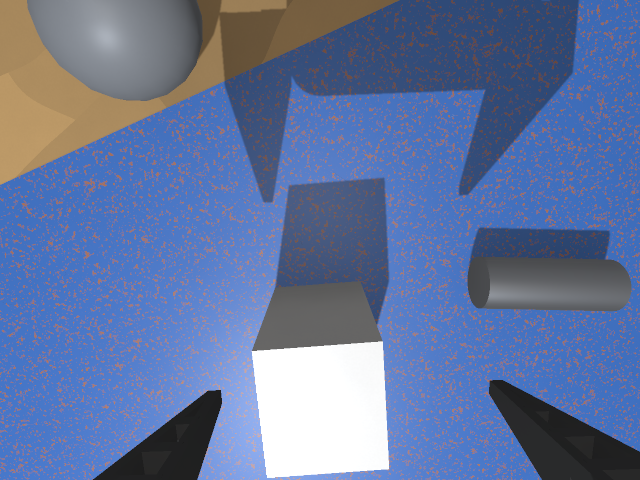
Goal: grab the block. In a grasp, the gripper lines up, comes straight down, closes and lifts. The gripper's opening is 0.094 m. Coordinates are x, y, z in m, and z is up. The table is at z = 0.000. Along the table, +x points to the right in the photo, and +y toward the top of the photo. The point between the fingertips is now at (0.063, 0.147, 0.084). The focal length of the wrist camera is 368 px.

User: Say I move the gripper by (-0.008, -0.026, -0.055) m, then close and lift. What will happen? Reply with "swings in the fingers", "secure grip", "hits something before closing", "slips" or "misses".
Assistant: secure grip

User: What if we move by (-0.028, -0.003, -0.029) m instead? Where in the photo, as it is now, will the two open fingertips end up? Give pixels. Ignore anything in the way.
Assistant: (173, 361) and (392, 353)

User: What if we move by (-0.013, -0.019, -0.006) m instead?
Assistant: (192, 432) and (441, 423)
